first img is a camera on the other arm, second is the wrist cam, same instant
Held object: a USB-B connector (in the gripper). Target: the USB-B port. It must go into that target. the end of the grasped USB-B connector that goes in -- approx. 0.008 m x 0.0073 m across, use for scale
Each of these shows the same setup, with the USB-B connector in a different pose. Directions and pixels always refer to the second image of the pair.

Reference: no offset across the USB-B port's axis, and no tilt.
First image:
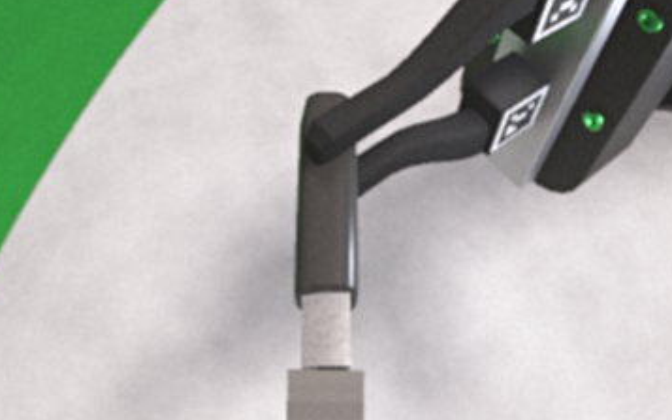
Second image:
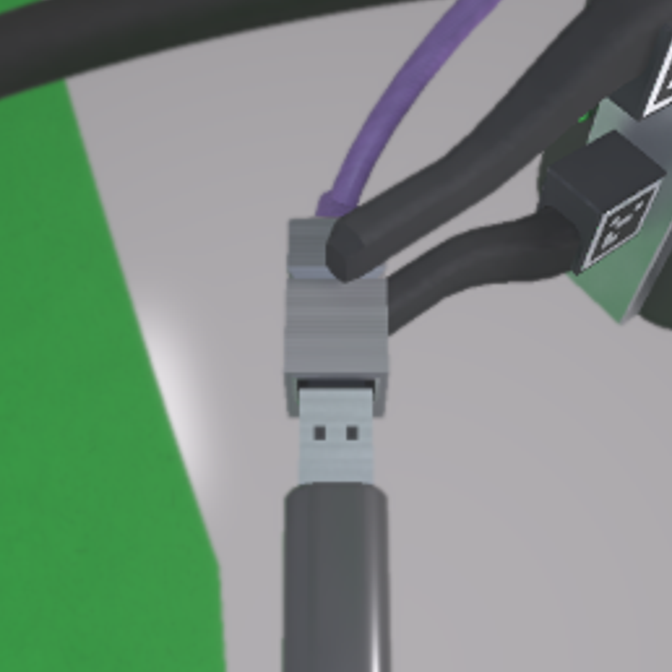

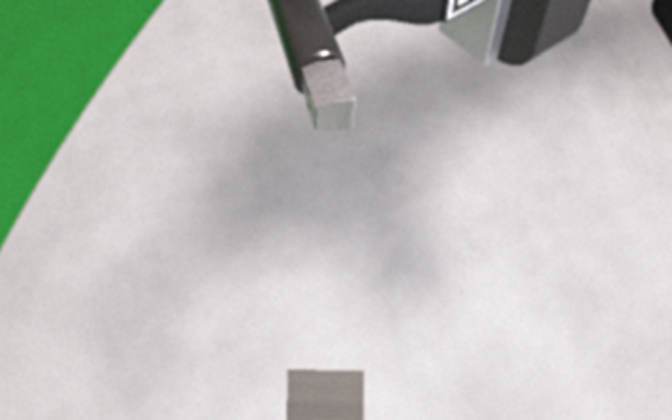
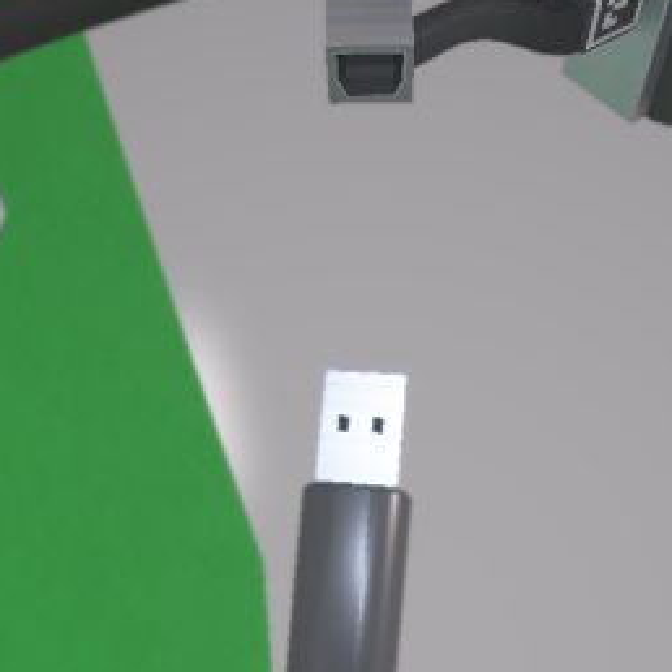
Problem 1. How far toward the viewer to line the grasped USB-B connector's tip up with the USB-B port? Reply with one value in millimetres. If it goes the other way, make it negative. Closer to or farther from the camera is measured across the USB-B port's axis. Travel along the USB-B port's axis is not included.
-1.2
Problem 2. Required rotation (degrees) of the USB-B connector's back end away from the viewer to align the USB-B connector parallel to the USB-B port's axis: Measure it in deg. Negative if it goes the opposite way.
-14
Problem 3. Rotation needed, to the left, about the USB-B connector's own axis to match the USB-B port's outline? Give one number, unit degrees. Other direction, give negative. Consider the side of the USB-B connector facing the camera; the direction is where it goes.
-3
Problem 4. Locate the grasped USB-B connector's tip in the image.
[368, 381]
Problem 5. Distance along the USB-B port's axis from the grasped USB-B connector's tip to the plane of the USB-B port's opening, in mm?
50.7 mm

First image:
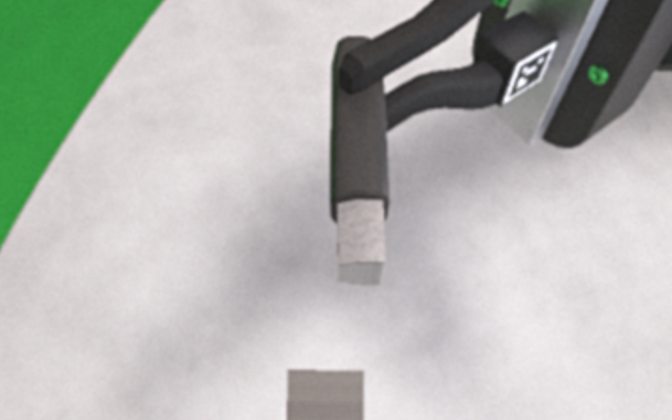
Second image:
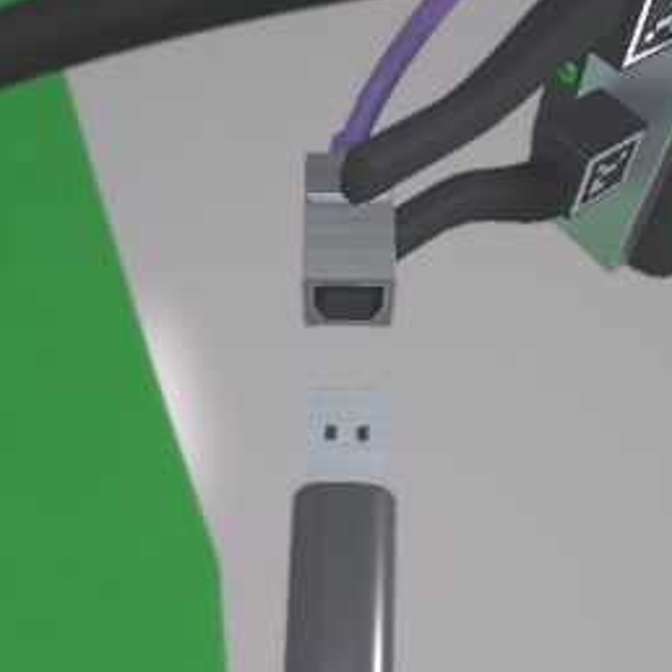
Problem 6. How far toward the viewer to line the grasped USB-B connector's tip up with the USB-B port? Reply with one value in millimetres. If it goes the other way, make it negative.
-5.5
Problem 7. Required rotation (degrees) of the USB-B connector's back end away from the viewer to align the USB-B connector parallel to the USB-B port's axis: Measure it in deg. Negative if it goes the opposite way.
0
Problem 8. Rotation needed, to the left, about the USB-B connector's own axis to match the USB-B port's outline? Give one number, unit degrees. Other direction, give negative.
0
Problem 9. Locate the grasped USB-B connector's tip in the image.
[348, 403]
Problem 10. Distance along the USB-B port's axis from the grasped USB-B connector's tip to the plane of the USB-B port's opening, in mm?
17.8 mm

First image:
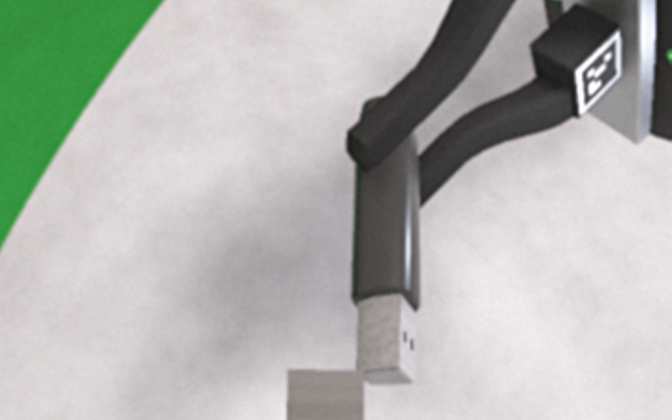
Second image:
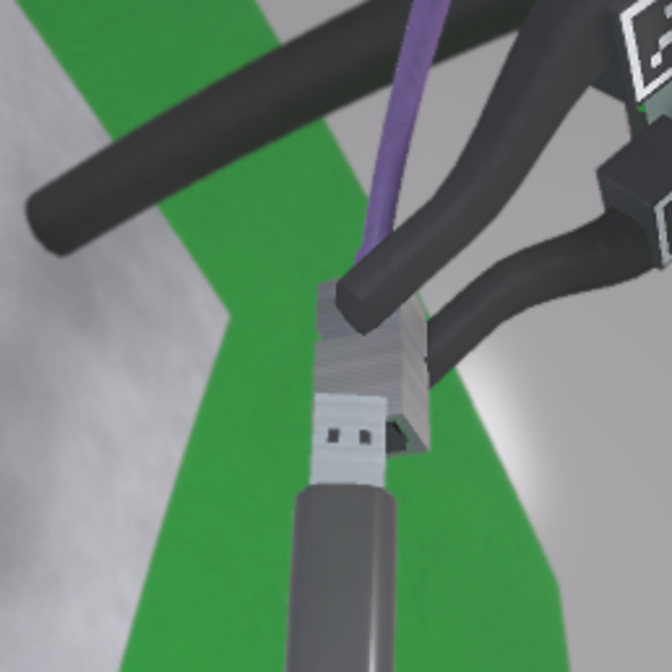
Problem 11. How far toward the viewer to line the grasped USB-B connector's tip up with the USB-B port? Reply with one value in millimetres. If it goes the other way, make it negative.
-8.6
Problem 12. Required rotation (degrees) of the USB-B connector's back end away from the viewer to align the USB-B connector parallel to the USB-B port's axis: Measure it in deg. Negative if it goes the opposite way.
+2
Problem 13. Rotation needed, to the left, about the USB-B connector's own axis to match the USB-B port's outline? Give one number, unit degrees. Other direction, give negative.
+24
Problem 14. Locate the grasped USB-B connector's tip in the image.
[350, 409]
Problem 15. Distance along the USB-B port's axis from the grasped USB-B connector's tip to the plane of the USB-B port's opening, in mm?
0.3 mm

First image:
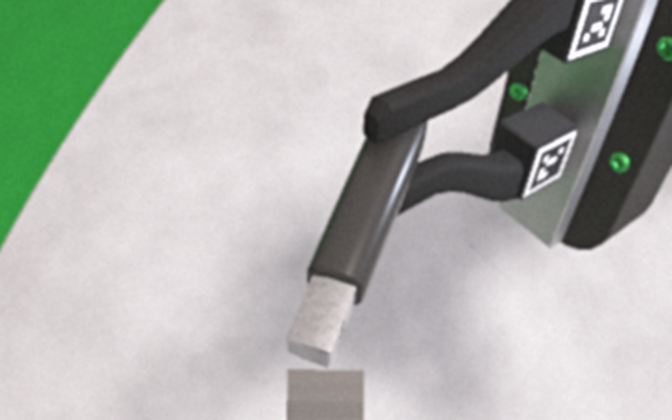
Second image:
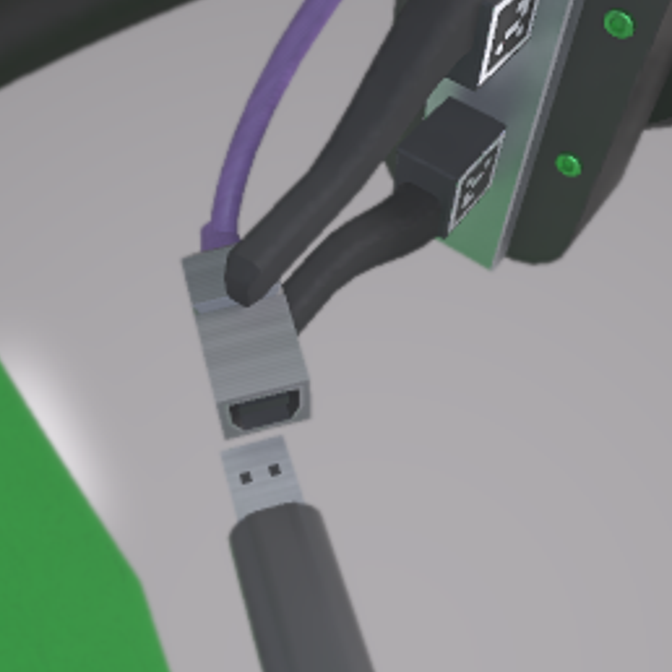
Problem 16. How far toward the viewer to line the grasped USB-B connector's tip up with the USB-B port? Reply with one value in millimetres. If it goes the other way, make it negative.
+2.7
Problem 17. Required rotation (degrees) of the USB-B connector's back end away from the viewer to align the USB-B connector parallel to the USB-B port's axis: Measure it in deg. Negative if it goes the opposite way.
+20
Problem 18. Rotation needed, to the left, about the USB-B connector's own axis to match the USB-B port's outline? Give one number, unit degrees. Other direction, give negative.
0
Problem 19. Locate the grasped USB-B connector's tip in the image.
[255, 461]
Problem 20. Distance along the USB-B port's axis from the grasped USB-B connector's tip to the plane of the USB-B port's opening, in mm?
5.1 mm

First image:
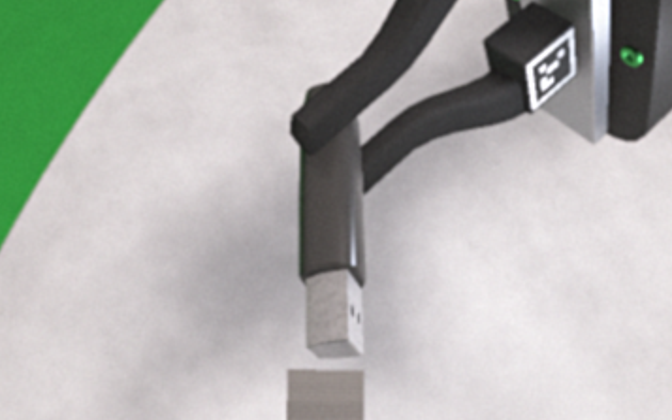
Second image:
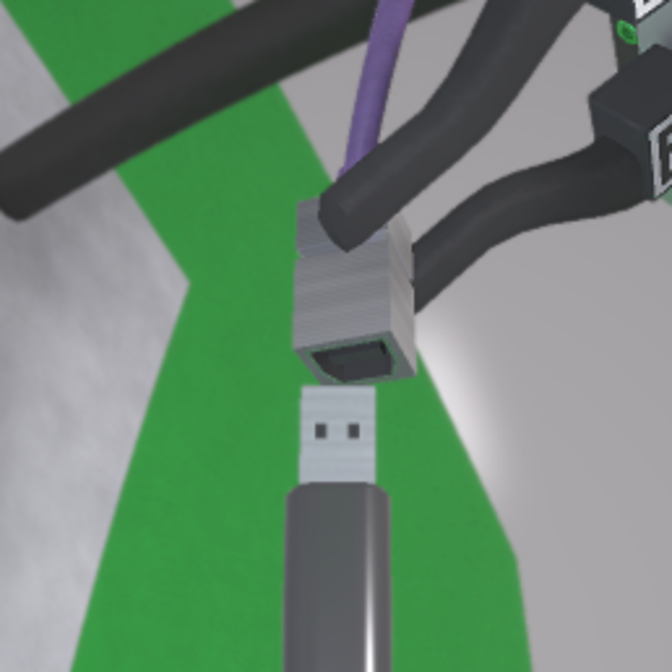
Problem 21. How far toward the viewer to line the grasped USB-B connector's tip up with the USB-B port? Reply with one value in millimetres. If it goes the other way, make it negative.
-0.6
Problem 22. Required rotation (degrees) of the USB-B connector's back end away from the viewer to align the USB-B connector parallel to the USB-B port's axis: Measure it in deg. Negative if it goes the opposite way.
-1
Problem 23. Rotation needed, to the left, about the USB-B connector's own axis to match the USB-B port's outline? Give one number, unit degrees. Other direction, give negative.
+19
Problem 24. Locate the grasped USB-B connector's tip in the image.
[338, 399]
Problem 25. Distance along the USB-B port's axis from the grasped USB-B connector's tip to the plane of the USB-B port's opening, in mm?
5.3 mm
